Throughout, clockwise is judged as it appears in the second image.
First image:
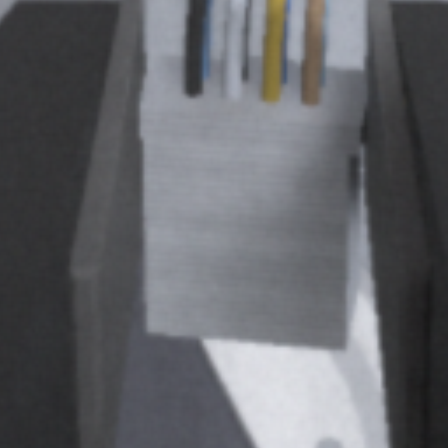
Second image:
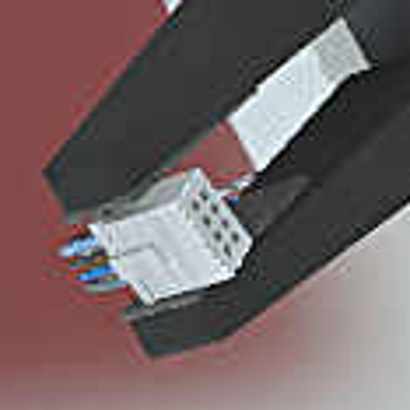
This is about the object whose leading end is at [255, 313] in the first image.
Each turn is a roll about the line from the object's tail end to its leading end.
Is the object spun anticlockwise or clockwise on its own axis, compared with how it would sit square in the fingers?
anticlockwise
